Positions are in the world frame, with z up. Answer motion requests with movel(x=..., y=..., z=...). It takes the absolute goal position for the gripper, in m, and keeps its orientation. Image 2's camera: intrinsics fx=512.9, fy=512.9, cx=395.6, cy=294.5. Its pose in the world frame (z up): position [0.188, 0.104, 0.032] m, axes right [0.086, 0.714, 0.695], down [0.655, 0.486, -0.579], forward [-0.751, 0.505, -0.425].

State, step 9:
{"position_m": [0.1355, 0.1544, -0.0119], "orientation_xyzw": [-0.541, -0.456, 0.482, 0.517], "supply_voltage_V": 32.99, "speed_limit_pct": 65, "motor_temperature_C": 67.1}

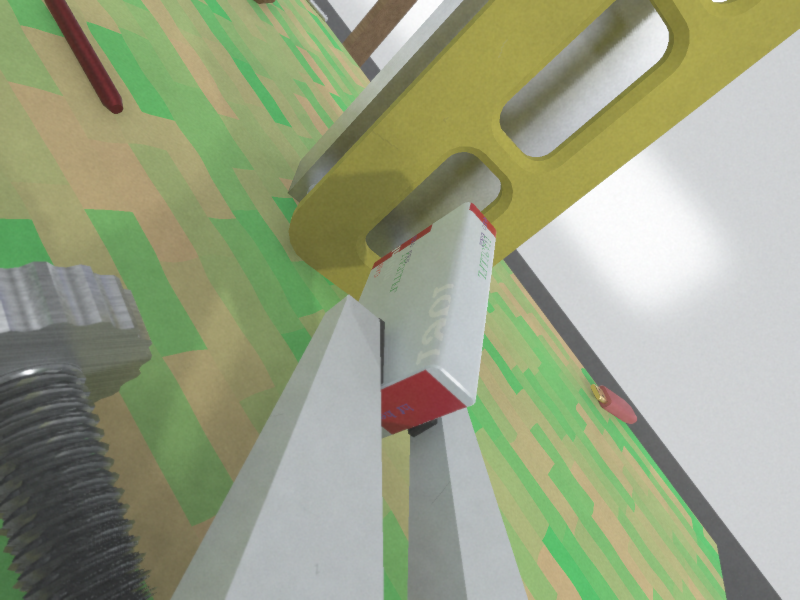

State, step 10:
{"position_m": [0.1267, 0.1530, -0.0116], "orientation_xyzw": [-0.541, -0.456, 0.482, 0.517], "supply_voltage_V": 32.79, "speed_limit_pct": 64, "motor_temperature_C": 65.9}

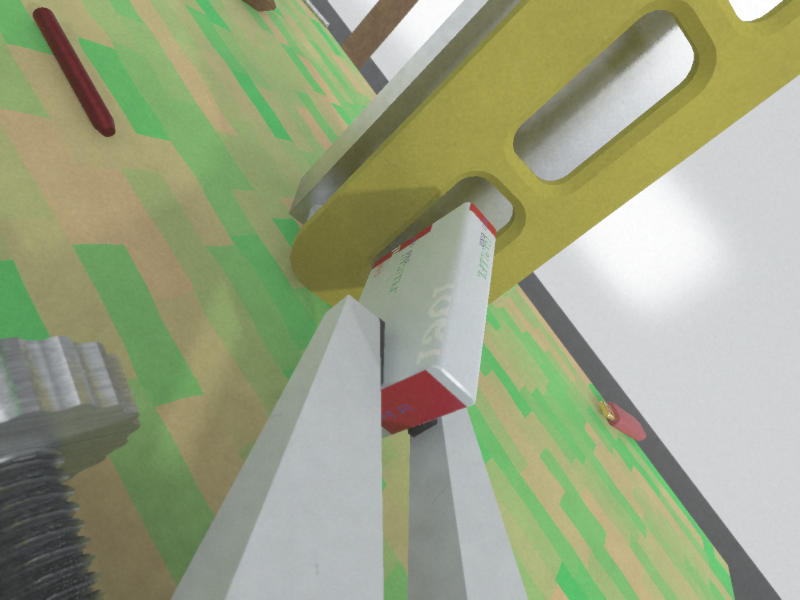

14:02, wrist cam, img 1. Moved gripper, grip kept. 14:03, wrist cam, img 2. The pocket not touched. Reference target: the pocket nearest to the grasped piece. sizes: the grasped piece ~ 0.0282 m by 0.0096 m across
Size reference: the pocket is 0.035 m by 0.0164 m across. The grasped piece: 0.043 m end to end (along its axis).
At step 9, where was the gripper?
[0.1355, 0.1544, -0.0119]
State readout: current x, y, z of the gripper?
[0.1267, 0.1530, -0.0116]
